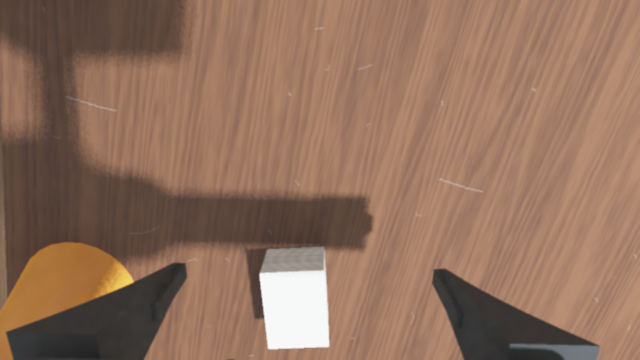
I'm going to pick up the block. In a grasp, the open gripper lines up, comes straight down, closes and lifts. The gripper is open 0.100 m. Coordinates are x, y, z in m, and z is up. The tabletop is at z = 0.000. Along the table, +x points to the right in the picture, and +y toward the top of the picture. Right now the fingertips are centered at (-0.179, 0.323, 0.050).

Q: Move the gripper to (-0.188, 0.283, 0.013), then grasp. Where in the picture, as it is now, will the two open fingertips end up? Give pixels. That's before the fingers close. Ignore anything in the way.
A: (202, 298) and (387, 303)

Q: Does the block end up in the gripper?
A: Yes

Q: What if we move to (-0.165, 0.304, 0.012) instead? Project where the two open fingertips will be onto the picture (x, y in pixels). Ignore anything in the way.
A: (243, 263) and (434, 268)

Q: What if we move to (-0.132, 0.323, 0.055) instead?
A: (302, 276) and (555, 282)
